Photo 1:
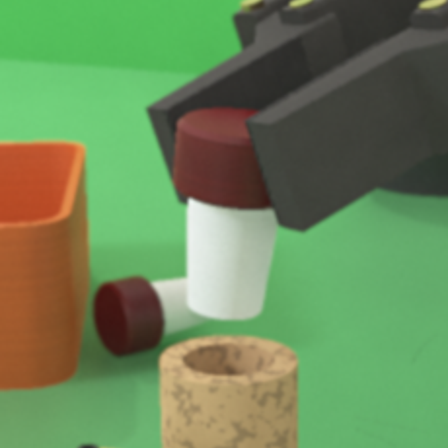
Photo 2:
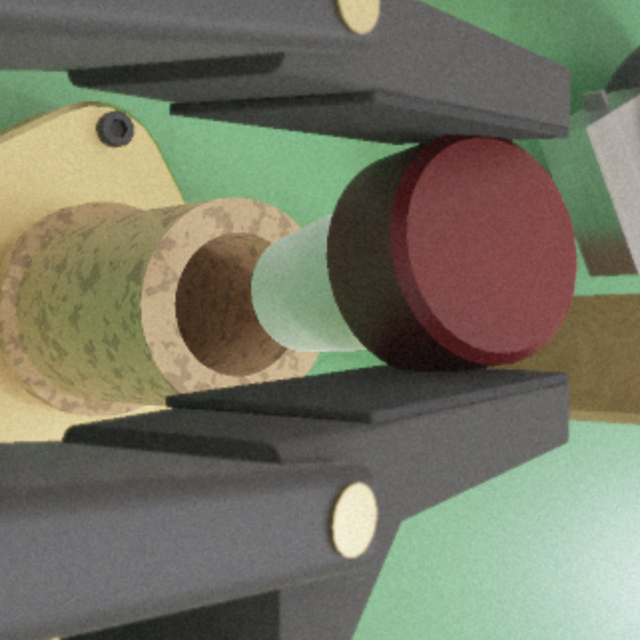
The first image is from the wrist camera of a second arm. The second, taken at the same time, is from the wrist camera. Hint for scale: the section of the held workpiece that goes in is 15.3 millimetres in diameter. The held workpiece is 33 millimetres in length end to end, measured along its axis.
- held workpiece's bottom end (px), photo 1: (224, 305)
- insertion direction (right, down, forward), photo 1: [0.03, 0.97, 0.24]
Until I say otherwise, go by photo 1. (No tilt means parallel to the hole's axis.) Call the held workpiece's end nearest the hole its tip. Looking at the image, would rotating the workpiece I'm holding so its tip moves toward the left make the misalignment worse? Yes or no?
Yes
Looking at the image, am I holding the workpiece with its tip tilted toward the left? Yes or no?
Yes
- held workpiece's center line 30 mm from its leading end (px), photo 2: (478, 248)
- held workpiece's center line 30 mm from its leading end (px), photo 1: (240, 137)
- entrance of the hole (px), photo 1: (228, 359)
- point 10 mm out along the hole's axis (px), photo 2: (290, 302)
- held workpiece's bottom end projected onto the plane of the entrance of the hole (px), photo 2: (251, 294)
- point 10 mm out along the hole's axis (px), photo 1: (227, 305)
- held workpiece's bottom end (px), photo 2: (304, 292)
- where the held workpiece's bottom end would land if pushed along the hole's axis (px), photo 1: (225, 362)
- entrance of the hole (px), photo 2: (240, 304)
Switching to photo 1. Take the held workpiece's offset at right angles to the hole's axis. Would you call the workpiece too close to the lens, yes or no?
Yes
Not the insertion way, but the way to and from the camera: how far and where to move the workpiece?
1.7 mm farther from the camera
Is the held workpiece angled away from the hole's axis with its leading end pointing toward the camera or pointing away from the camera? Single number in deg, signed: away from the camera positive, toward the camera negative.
+3
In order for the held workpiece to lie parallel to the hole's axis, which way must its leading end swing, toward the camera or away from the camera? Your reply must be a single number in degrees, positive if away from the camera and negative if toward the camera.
-3
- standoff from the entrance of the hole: 10.6 mm
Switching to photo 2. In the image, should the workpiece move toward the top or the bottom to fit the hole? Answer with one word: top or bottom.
bottom
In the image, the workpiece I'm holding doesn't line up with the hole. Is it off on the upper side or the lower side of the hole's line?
upper
